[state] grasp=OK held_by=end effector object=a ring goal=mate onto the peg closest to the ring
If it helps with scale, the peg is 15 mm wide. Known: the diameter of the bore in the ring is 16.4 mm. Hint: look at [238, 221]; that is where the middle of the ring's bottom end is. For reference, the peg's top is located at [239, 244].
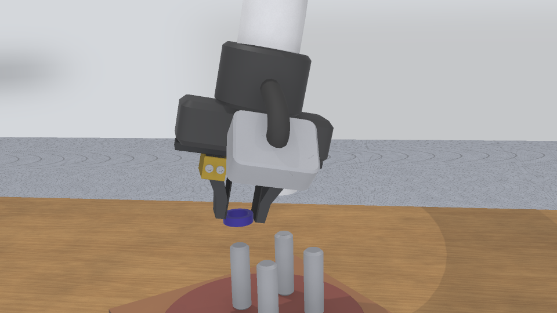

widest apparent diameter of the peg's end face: 14 px
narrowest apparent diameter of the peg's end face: 6 px
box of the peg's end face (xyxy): [232, 242, 246, 247]
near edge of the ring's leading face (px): [238, 227]
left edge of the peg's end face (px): [232, 245]
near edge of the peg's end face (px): [239, 247]
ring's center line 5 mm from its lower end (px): [237, 215]
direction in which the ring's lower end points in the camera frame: [0.03, 0.97, 0.24]

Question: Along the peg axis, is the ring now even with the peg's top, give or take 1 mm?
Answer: no
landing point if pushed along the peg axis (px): [239, 244]
